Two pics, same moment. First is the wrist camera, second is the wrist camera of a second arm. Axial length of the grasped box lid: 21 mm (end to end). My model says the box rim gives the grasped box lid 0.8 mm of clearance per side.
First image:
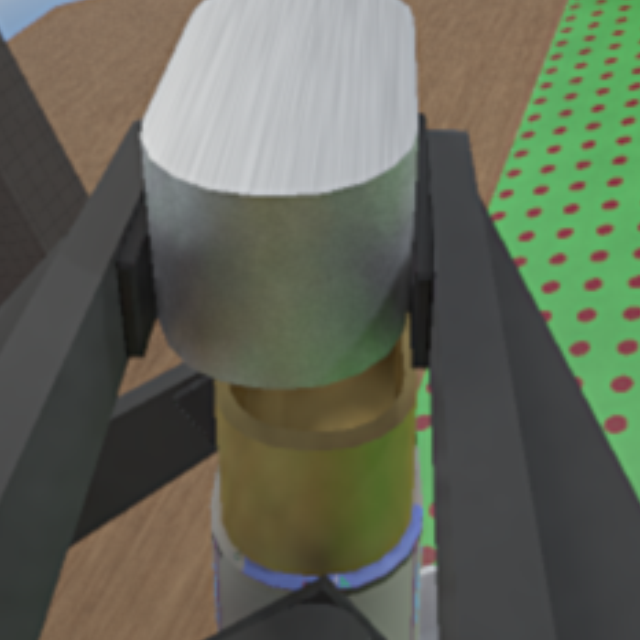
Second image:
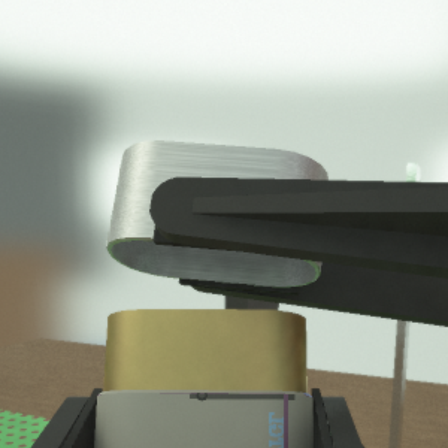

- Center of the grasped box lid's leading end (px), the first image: [295, 233]
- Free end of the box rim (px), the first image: [319, 316]
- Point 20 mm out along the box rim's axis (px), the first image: [318, 162]
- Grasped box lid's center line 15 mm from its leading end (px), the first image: [293, 116]
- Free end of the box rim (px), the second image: [208, 321]
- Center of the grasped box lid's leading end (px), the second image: [213, 265]
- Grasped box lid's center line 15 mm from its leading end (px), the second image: [222, 201]
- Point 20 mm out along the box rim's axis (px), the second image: [210, 234]
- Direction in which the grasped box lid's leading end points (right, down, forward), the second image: [-0.11, 0.97, -0.20]
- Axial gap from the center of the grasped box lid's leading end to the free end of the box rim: 11.8 mm
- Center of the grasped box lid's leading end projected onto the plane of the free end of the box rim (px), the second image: [212, 318]
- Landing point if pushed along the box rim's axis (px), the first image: [297, 322]

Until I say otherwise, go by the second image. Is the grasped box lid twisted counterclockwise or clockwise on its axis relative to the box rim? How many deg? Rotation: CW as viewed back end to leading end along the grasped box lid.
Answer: 2° clockwise

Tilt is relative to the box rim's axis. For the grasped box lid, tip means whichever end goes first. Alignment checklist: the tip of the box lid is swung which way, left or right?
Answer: left

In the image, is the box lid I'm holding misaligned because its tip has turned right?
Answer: No

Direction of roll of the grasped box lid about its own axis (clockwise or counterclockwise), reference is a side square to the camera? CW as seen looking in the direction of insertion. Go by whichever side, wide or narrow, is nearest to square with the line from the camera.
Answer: Clockwise

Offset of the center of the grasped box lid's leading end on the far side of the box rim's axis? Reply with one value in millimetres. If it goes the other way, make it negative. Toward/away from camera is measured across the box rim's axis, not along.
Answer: -2.7

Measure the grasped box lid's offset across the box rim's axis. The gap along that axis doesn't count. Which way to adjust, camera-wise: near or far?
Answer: Far.
